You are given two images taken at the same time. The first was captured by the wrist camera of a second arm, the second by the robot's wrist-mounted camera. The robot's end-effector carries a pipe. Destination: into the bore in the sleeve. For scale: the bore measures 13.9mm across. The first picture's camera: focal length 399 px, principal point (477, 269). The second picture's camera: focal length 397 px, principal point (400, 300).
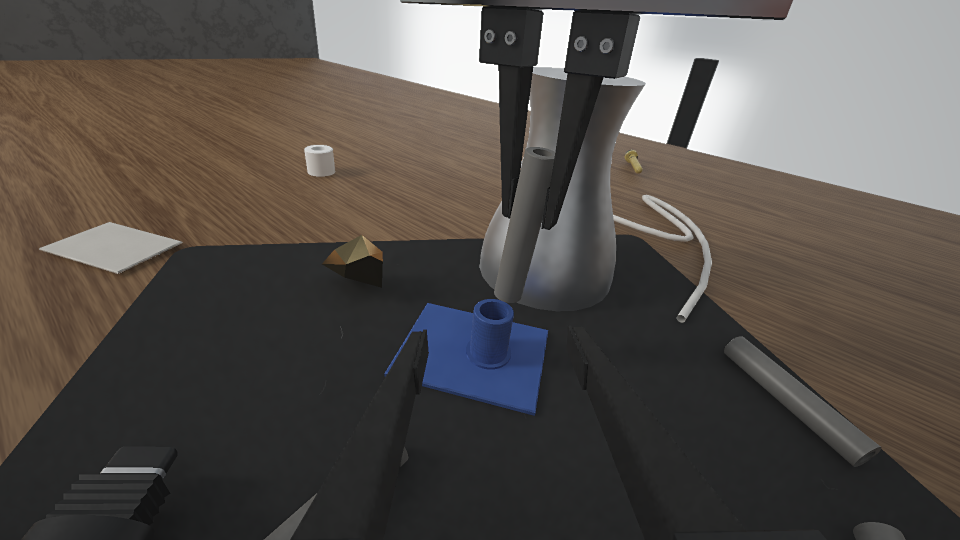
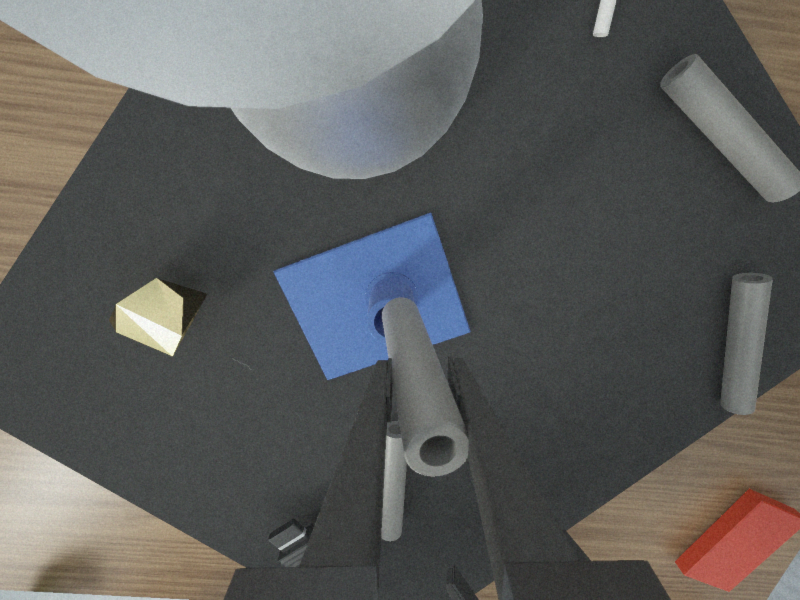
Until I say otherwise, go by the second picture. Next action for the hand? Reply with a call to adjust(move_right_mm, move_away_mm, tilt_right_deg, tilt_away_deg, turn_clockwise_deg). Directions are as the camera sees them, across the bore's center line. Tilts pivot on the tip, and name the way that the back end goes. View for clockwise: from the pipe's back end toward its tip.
adjust(-3.1, 6.1, -4, 0, 0)
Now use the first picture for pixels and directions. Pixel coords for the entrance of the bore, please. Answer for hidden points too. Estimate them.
(494, 310)
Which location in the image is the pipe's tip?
(507, 293)
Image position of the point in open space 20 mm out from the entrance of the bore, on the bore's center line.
(498, 275)
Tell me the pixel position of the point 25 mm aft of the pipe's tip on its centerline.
(518, 249)
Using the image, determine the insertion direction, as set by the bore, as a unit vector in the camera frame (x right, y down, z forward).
[-0.08, 0.84, 0.54]
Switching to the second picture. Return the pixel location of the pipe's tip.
(400, 314)
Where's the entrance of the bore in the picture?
(392, 322)
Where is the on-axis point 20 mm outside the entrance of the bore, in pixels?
(392, 346)
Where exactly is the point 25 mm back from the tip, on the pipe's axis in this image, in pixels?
(409, 347)
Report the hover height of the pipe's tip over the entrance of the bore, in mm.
8
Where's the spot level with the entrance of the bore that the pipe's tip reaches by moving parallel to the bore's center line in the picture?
(399, 306)
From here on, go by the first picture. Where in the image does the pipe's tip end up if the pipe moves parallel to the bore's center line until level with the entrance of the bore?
(505, 306)
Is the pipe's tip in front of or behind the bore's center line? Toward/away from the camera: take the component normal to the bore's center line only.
behind
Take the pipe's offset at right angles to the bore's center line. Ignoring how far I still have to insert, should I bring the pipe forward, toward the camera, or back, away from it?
I should bring it forward.
